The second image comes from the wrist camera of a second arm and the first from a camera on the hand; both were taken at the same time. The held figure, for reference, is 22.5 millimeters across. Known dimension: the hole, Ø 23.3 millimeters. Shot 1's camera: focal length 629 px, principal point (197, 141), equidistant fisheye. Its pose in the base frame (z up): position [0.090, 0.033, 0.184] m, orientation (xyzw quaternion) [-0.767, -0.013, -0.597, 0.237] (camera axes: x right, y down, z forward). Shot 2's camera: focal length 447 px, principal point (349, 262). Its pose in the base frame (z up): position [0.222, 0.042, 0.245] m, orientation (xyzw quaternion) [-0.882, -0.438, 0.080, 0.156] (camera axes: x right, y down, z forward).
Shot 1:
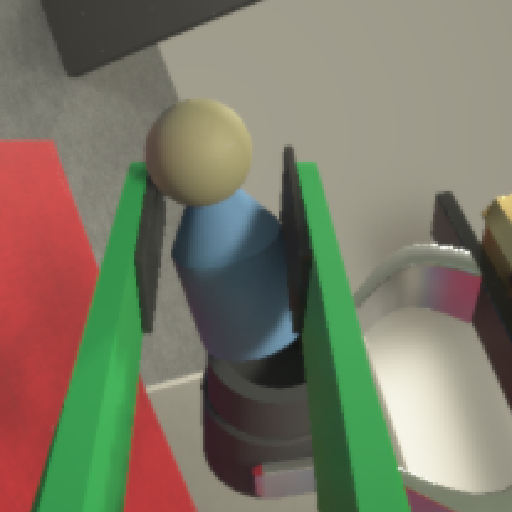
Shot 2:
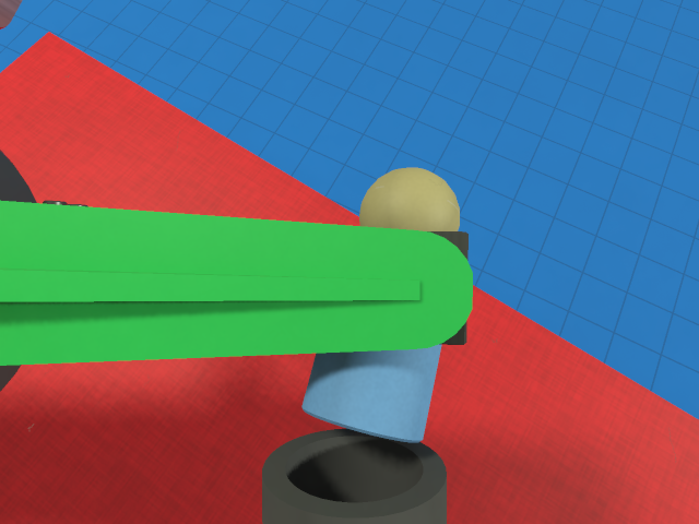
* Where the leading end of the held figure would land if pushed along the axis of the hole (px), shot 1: (252, 342)
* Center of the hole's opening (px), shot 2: (354, 464)
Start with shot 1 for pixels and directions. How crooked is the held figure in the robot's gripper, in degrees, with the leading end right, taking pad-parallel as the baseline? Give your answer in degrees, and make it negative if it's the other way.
16
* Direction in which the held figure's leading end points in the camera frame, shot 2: [-0.24, 0.94, -0.23]
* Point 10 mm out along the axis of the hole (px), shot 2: (354, 406)
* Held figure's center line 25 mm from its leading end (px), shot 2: (391, 293)
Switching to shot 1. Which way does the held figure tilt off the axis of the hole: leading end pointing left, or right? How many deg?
17° right
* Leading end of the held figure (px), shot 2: (360, 424)
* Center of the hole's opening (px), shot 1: (277, 345)
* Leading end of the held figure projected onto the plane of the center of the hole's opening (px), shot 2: (360, 450)
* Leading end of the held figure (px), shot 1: (253, 328)
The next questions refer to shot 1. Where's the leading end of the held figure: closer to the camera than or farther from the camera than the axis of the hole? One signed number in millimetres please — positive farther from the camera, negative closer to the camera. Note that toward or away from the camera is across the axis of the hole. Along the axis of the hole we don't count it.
0.3
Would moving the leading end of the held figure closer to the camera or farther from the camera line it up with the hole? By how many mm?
0.3 mm closer
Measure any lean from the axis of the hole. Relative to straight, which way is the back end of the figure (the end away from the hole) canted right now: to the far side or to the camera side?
Far side
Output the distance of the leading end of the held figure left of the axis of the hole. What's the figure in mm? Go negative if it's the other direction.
5.5
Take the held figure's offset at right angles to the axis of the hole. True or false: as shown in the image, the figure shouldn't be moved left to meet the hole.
True
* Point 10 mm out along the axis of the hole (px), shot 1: (280, 314)
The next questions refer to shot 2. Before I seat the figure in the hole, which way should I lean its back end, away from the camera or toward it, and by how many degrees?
Toward the camera, by 15 degrees.
